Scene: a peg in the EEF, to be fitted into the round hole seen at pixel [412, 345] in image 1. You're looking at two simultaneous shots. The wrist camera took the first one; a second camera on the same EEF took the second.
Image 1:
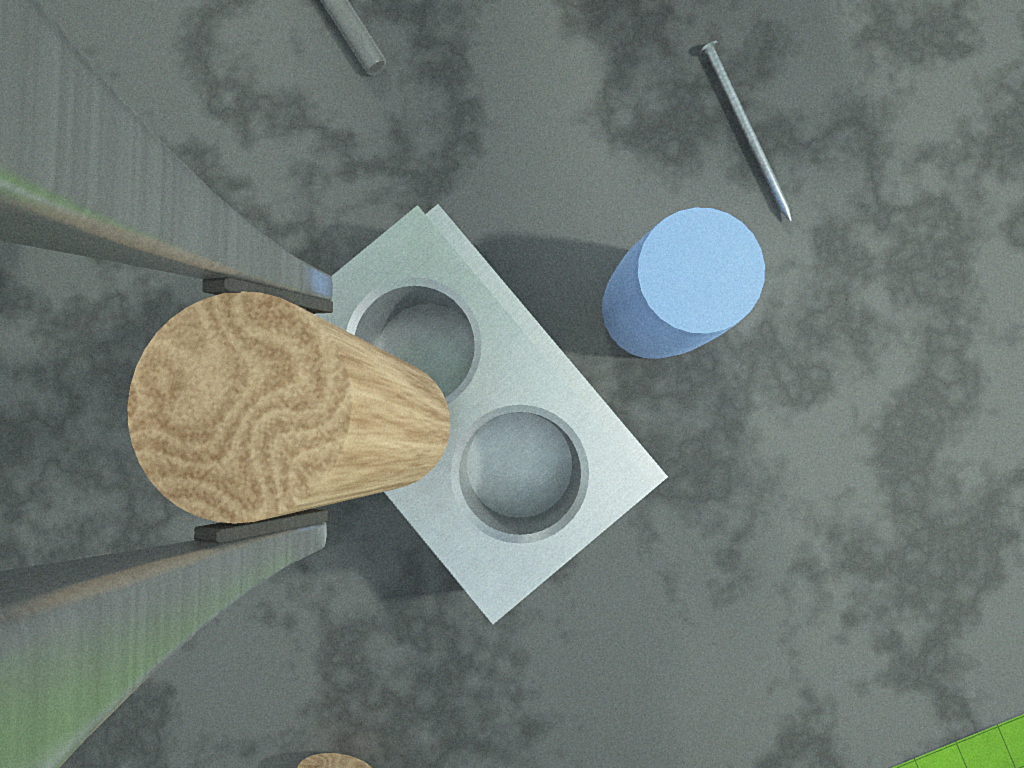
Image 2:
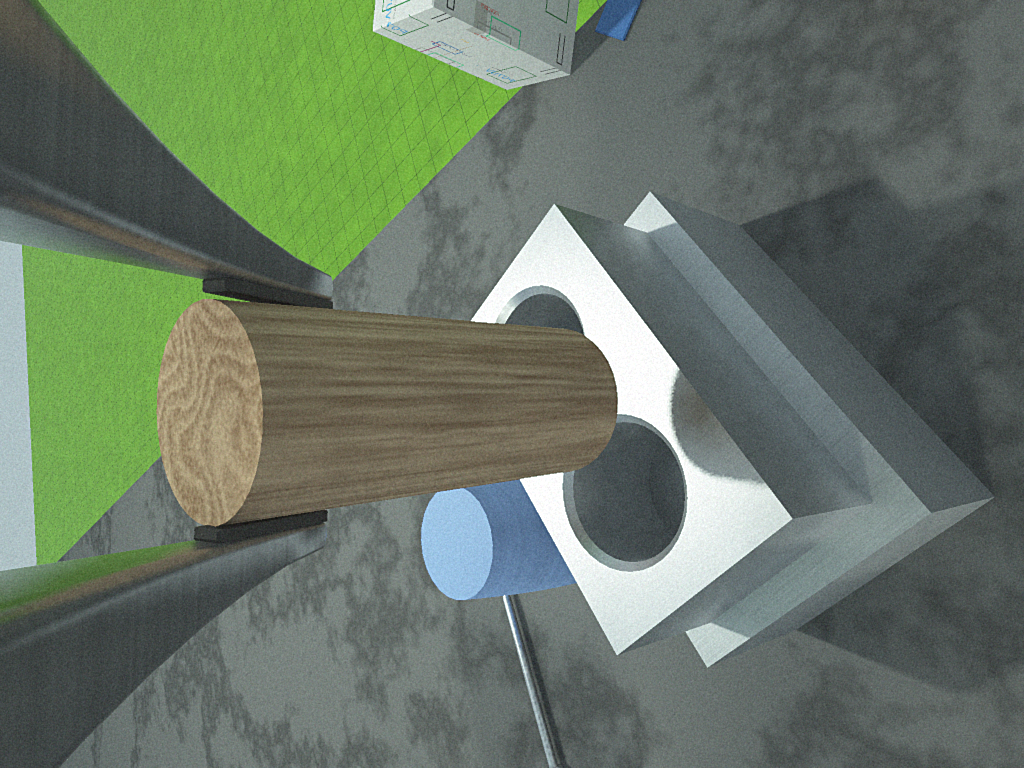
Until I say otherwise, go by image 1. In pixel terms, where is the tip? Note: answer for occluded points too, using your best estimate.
(386, 424)

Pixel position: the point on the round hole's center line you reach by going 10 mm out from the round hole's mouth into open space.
(407, 341)

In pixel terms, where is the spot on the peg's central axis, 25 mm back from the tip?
(355, 420)

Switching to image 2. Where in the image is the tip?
(558, 400)

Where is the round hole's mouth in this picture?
(620, 491)

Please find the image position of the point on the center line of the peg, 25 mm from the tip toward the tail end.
(476, 403)

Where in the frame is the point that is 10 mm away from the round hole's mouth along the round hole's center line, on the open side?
(593, 494)

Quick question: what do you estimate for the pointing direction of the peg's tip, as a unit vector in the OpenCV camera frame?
[0.67, 0.00, 0.74]

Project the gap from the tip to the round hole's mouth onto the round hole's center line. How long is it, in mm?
24.8 mm

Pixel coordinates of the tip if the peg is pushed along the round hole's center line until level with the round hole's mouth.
(628, 402)

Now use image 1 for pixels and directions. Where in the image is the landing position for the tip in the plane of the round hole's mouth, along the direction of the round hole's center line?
(402, 423)

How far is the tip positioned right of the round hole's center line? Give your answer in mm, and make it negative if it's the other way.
-2.7

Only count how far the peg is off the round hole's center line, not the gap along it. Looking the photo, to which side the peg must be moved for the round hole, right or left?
Right

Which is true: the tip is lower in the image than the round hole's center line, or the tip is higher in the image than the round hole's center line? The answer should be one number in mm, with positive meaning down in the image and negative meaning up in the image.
21.2

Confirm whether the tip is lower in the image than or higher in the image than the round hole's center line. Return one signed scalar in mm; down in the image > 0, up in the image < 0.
21.2

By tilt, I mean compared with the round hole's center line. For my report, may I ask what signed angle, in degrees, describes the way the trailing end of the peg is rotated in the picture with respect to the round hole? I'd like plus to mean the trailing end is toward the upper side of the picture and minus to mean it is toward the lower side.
+3°

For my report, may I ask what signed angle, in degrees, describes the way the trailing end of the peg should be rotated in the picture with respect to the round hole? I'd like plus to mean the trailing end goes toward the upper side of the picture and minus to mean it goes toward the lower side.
-3°

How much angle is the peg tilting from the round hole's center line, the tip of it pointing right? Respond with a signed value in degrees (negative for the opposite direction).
4

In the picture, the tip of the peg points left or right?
right
